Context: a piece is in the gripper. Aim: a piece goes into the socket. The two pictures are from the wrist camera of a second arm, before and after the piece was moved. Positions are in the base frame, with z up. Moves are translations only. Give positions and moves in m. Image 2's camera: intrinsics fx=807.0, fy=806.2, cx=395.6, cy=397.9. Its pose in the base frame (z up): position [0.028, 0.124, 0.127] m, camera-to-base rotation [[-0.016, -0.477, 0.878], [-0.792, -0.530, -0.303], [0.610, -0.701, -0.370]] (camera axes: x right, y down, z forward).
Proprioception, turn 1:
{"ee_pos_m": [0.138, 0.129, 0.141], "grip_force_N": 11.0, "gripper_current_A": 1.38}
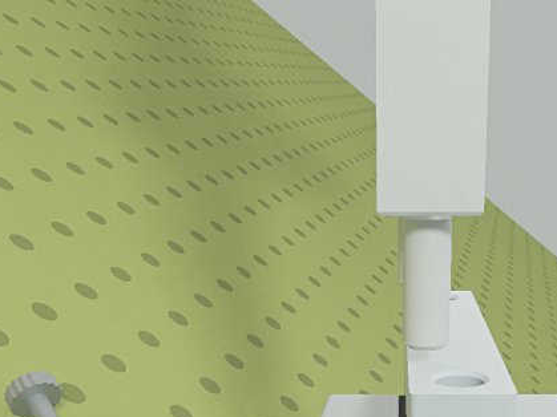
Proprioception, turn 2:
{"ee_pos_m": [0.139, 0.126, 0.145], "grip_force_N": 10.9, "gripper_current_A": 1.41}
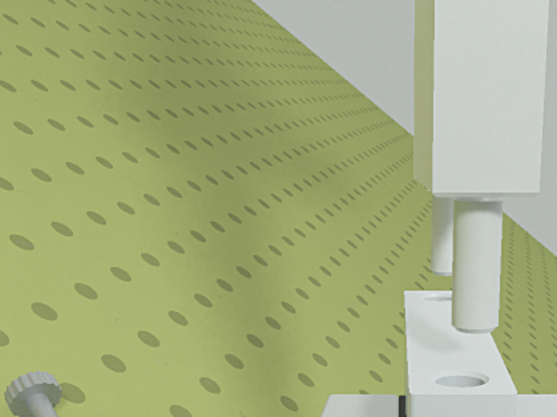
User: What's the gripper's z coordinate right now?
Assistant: 0.145 m

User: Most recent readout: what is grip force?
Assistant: 10.9 N
